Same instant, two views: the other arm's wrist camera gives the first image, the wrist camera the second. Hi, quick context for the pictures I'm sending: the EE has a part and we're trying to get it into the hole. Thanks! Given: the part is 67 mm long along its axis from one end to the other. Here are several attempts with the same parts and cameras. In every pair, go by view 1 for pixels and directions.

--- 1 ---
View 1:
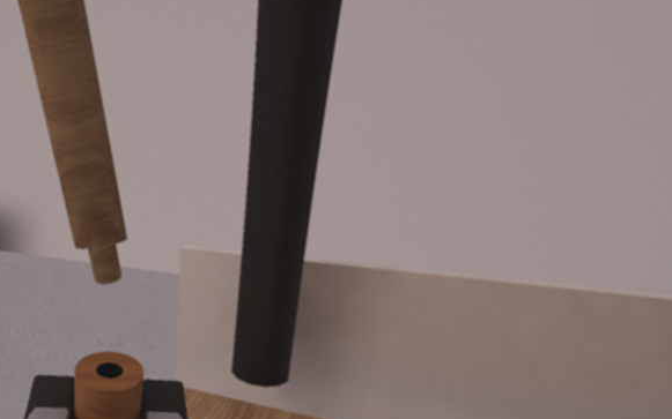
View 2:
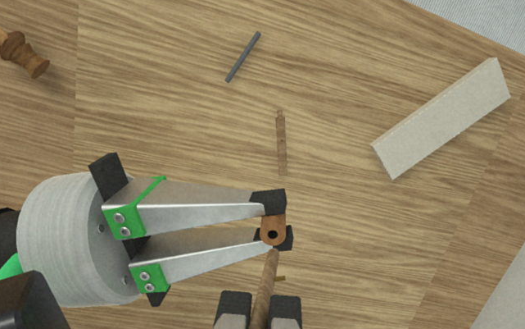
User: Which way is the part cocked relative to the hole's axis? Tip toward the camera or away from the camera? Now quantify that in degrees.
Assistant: 0°
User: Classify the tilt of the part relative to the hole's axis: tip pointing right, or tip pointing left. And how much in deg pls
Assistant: 13° right
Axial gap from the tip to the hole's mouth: 19 mm

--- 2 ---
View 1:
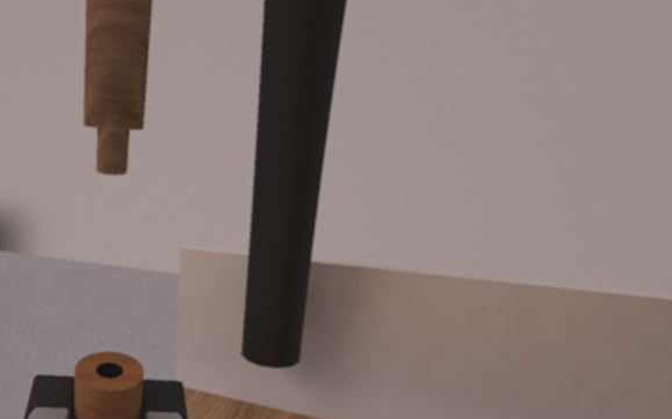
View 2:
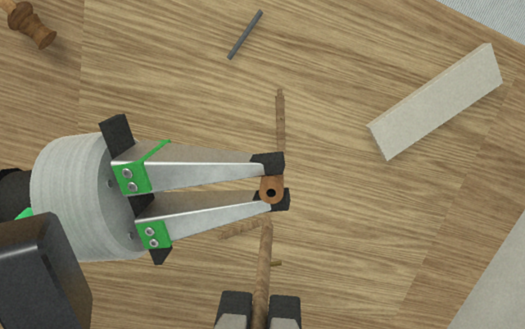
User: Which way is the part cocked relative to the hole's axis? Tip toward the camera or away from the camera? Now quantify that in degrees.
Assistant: 0°
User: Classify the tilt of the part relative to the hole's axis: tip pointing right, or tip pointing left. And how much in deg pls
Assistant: 0°
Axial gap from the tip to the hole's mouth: 39 mm
